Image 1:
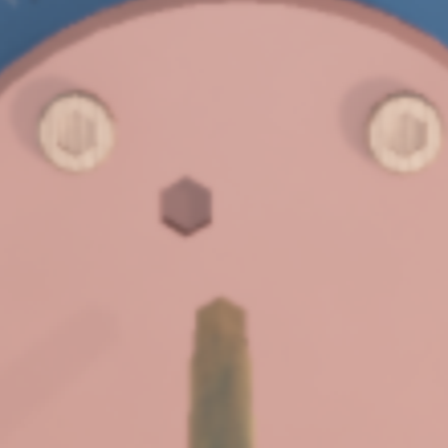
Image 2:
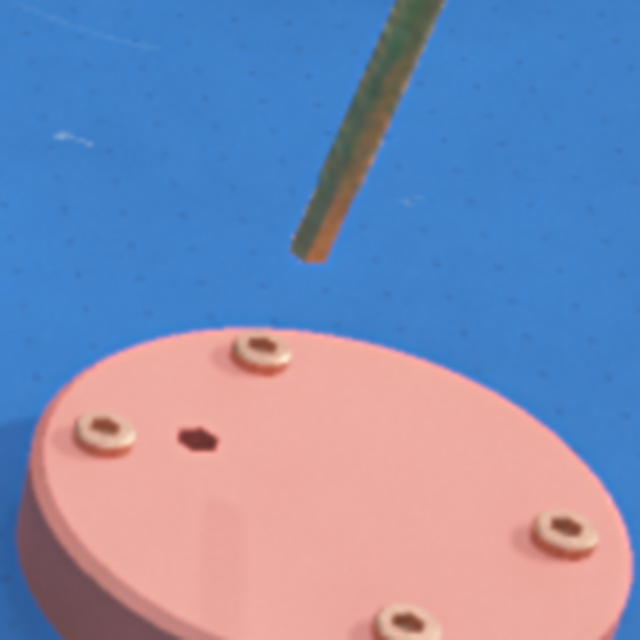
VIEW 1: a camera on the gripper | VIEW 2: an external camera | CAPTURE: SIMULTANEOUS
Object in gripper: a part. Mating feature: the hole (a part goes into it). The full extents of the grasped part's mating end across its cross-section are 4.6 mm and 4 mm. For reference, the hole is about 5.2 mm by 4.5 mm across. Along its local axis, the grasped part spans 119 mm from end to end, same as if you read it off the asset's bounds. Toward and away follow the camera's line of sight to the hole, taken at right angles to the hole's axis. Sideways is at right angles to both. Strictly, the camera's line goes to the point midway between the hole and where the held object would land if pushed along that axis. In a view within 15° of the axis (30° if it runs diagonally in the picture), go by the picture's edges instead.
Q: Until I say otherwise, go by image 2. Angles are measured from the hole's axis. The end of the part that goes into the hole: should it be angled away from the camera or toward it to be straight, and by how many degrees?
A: Toward the camera, 4°
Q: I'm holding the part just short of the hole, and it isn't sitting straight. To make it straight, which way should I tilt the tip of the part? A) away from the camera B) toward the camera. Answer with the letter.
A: B
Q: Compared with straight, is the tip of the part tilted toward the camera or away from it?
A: The tip is tilted 4° away from the camera.
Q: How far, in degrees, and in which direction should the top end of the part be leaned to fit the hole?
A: 8° to the left
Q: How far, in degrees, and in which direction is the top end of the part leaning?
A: 8° to the right
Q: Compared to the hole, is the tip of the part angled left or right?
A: Left.
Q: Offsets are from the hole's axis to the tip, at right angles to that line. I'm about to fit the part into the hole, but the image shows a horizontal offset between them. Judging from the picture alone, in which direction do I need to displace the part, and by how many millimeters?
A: Left, 7 mm.
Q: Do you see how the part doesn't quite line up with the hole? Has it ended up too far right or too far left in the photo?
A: It's ended up too far right.
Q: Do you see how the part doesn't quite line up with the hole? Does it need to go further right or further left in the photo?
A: It needs to go further left.
